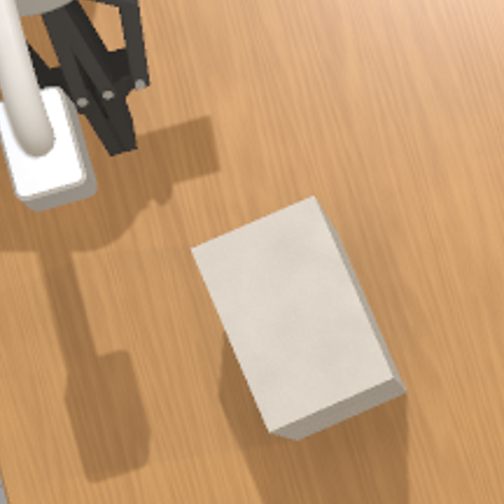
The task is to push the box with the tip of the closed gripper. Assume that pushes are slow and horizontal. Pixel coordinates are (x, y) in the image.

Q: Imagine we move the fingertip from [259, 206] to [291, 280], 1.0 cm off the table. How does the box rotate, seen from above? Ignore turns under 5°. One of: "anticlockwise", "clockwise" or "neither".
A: neither
